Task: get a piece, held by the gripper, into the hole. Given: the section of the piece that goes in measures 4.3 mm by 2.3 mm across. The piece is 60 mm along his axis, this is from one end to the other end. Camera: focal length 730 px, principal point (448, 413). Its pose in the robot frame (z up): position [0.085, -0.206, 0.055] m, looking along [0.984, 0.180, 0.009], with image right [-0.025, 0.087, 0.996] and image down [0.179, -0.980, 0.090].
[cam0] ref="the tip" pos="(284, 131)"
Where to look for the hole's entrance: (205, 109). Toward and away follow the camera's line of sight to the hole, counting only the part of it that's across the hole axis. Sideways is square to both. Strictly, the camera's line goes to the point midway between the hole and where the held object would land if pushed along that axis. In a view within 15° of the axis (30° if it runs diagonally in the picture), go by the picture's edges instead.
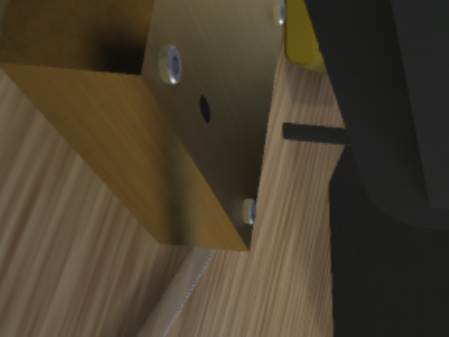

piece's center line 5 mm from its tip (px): (319, 134)
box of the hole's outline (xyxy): [199, 94, 210, 123]
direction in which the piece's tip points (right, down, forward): [-1.00, -0.08, -0.05]
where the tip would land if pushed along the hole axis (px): (202, 123)
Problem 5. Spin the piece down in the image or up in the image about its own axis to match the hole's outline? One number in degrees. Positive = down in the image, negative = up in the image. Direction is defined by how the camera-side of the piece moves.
-28.1
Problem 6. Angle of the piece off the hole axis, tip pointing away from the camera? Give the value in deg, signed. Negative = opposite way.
-2.4
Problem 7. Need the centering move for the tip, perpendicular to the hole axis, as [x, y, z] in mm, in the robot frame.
[0.1, 2.4, 0.0]
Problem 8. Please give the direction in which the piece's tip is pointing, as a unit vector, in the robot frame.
[-0.04, -0.02, -1.00]
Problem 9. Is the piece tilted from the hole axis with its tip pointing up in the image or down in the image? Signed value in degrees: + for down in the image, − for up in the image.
0.0
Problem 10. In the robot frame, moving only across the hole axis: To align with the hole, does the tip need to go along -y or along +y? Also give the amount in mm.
2.4 mm +y
